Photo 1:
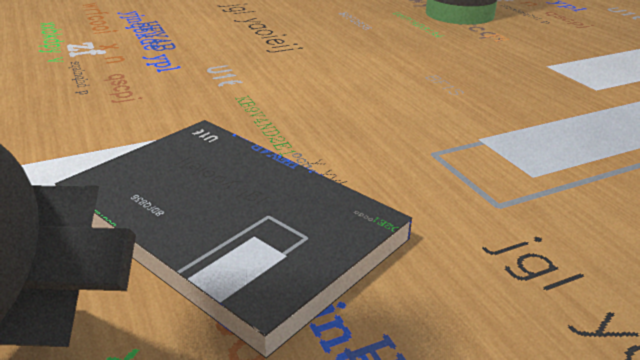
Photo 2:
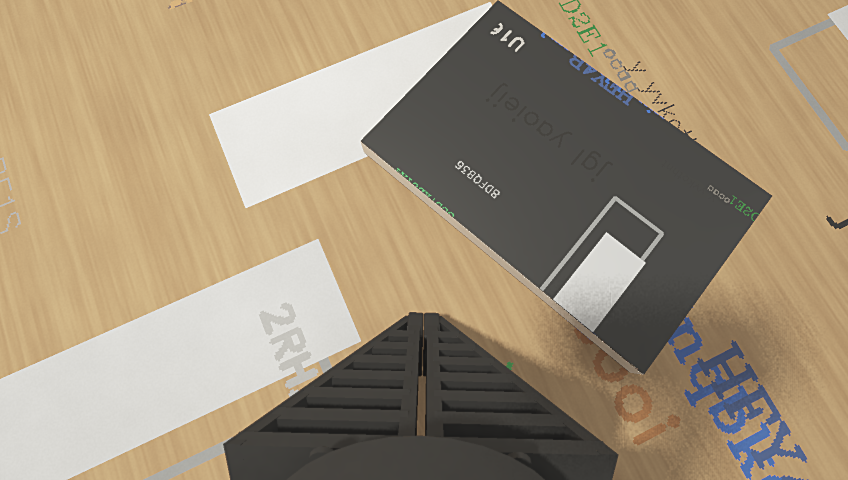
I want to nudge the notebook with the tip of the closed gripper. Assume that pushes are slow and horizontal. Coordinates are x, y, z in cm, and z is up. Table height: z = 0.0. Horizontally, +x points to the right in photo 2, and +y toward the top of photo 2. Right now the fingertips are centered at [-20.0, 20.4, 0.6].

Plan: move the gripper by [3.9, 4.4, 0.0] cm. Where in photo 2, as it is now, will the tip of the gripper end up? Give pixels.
[529, 209]

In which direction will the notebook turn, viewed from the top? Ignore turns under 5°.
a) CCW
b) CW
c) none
c
